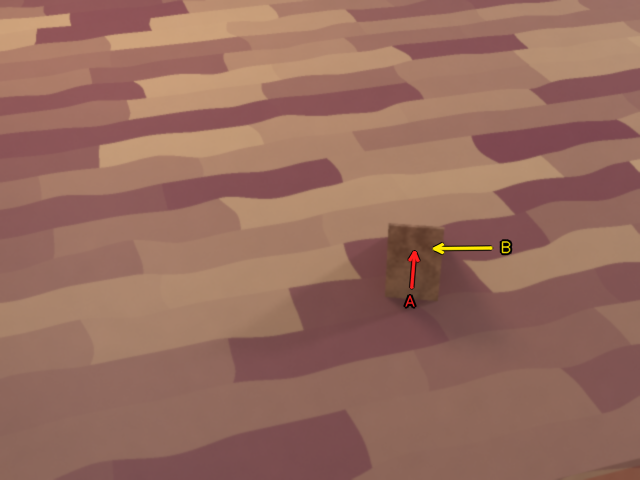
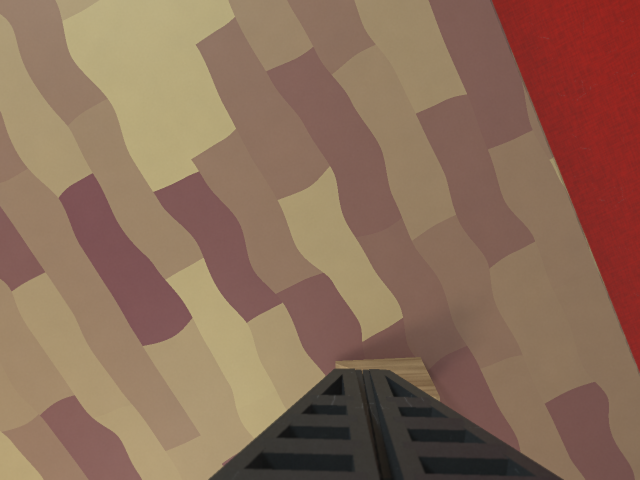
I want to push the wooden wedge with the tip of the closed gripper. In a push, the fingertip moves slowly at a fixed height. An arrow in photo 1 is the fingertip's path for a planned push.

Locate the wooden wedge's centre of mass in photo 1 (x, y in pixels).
[414, 252]
